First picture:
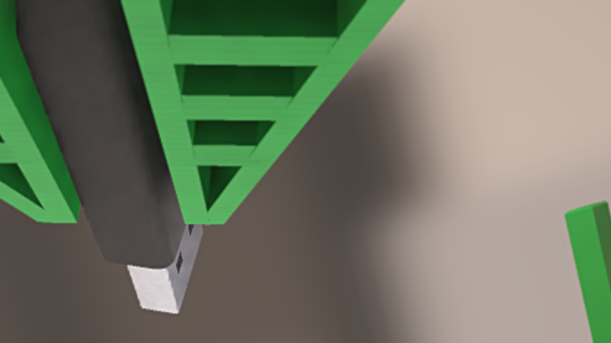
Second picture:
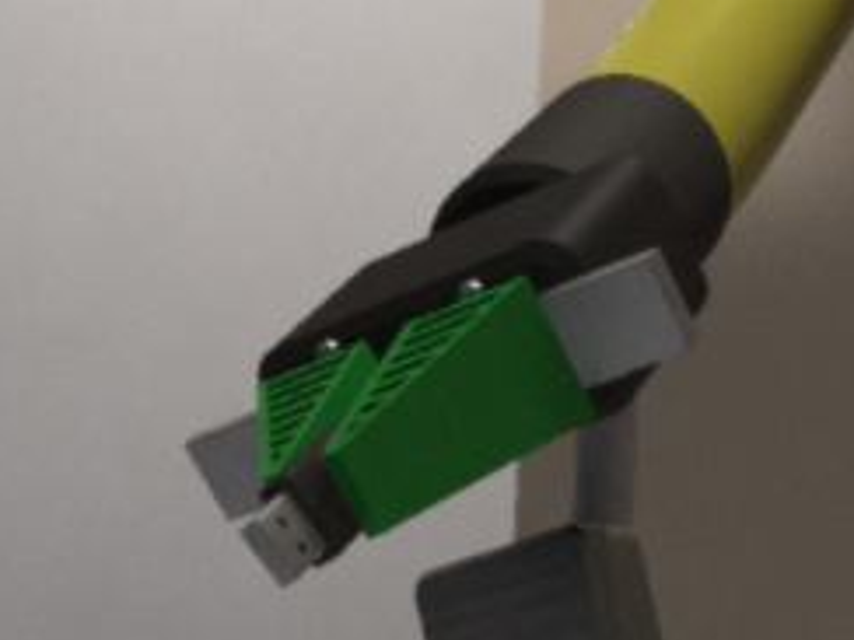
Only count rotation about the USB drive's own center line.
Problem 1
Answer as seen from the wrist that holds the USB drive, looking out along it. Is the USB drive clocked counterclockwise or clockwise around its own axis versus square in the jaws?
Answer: Clockwise
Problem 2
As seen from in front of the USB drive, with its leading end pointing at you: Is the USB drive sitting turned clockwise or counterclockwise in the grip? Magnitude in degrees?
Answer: 10° counterclockwise
